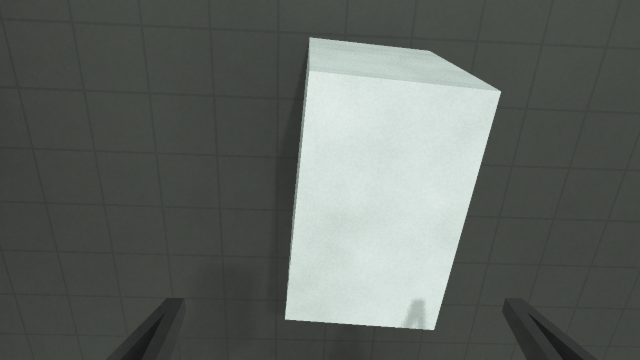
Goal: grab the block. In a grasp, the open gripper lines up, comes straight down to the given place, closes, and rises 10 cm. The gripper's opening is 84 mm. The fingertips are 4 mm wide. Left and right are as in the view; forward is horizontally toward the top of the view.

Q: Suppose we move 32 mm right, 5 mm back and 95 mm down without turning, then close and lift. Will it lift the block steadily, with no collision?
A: No.

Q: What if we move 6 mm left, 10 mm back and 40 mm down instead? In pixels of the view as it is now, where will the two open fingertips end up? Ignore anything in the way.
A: (201, 251) and (436, 252)

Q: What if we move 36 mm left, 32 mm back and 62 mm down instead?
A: (146, 265) and (346, 266)

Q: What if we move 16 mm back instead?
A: (192, 351) and (493, 351)

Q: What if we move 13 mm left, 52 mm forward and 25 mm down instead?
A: (137, 84) and (452, 88)

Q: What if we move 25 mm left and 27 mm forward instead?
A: (63, 214) and (419, 216)

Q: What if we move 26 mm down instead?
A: (206, 249) and (470, 250)
